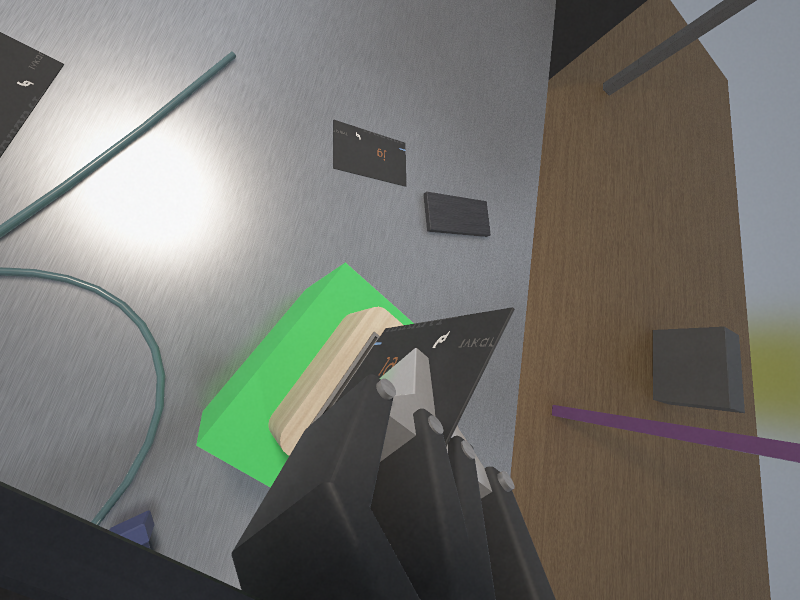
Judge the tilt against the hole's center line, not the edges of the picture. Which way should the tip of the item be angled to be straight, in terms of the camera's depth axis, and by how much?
Toward the camera, 2.2°
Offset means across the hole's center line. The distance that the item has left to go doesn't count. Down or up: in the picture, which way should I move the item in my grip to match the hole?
down
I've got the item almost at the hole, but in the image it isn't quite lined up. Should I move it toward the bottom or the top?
bottom
